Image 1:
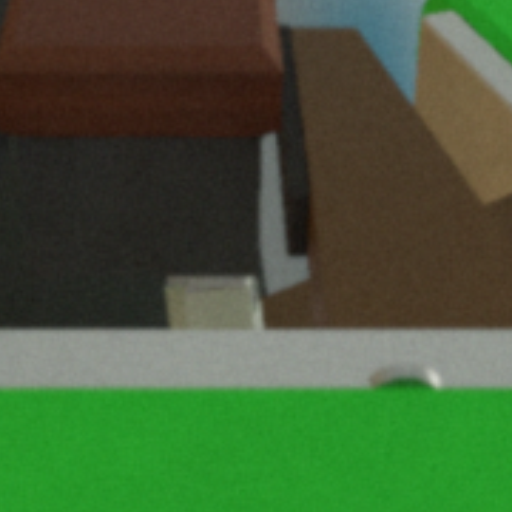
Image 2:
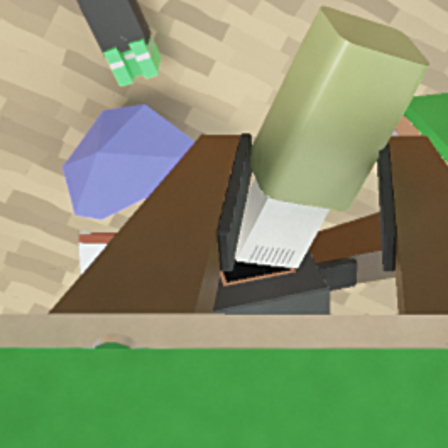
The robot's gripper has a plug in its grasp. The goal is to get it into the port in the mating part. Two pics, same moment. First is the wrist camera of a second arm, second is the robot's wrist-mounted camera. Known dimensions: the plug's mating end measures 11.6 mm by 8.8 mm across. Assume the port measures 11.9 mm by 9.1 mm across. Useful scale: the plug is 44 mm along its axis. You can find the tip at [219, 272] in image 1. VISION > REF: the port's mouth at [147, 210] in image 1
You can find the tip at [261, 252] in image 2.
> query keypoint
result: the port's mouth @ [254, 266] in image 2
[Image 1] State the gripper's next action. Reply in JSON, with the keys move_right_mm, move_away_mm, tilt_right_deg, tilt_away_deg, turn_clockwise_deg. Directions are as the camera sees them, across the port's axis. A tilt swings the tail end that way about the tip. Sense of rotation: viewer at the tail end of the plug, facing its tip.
{"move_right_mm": -7.3, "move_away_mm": 0.0, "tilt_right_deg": -7, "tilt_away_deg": 24, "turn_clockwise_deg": 3}
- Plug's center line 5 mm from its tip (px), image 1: [225, 319]
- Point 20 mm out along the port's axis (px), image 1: [150, 361]
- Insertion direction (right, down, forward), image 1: [0.00, -0.86, -0.52]
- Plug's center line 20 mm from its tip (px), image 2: [310, 160]
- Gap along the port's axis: 8 mm
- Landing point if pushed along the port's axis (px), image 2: [263, 289]
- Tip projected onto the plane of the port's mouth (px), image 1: [220, 210]
